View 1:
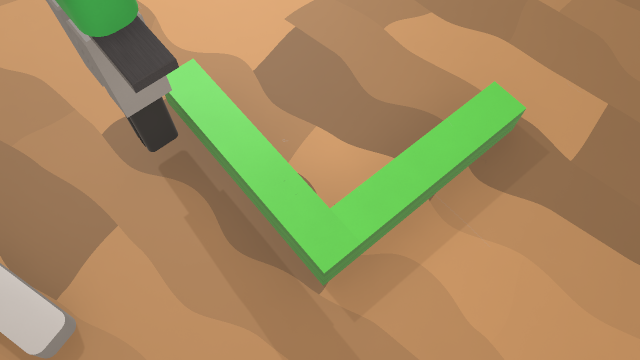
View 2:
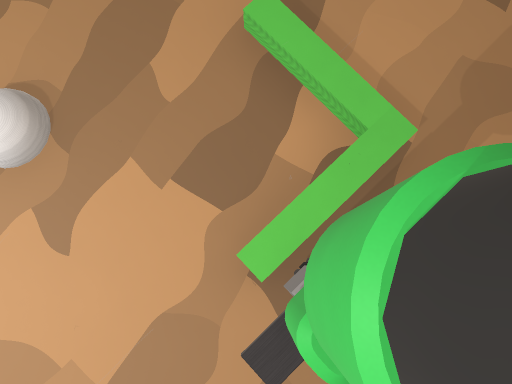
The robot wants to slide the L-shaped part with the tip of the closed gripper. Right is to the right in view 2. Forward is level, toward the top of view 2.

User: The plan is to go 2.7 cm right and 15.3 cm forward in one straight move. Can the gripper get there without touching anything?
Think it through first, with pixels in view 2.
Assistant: Path of the gripper's tip: [311, 274] to [340, 77]
Height above the table: 1.8 cm to 1.8 cm
After 1.9 cm, a finger hits the L-shaped part at [303, 240].
Answer: No.
